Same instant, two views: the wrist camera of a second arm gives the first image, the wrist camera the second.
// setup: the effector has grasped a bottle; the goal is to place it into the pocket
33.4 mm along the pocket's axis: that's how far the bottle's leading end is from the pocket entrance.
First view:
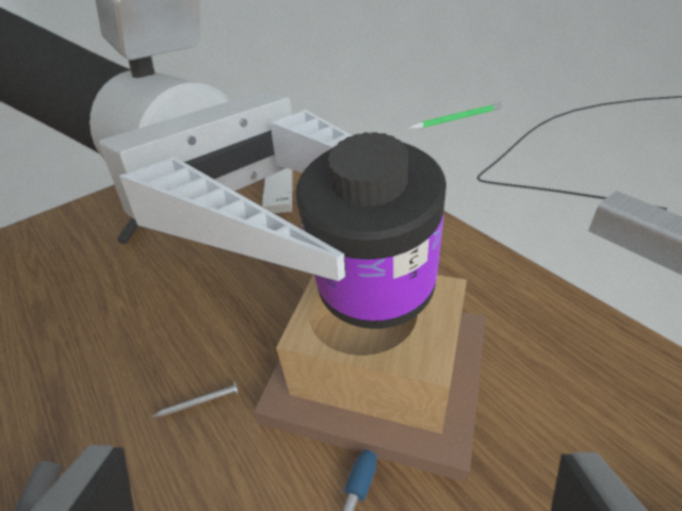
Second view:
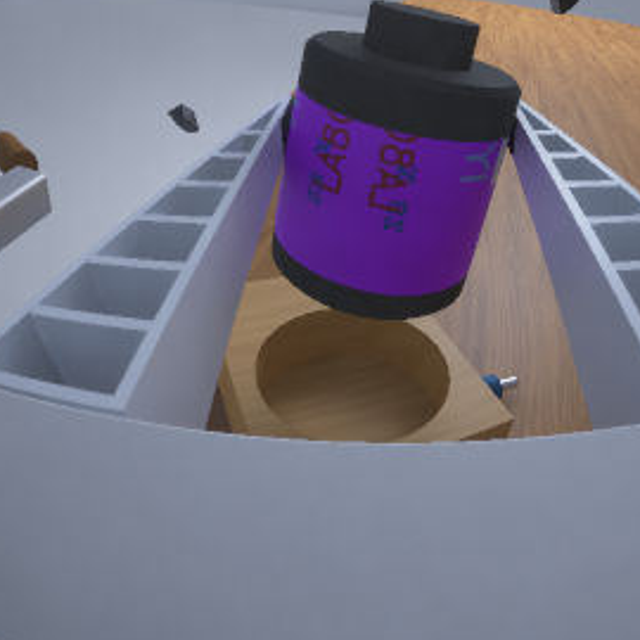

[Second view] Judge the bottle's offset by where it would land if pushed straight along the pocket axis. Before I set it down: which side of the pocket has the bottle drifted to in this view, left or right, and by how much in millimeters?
Right, 1.8 millimeters

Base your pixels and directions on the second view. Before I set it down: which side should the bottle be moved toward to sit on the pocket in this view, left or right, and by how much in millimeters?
Left, 1.8 millimeters

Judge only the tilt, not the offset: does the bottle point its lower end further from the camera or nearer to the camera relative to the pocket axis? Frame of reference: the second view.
Nearer

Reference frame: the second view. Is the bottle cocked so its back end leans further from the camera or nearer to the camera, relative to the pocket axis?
Further

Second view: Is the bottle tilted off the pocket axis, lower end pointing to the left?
Yes

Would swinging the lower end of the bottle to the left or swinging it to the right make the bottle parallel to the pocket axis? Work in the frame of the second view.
Right

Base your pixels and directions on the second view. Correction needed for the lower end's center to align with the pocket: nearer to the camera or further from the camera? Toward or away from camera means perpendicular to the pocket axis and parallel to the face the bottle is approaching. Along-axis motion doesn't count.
Nearer

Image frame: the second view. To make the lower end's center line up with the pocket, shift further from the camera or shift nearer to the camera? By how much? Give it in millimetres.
Nearer, 12.2 mm
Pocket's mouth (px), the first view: (362, 310)
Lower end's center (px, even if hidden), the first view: (375, 280)
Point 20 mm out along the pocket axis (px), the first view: (361, 285)
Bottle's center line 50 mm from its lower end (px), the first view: (371, 208)
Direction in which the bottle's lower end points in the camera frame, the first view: [0.11, 0.63, 0.77]
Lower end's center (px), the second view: (367, 264)
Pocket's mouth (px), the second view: (352, 368)
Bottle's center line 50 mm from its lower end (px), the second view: (404, 108)
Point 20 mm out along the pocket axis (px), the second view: (356, 323)
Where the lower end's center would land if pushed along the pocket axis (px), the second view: (360, 343)
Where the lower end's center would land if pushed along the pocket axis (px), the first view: (377, 322)
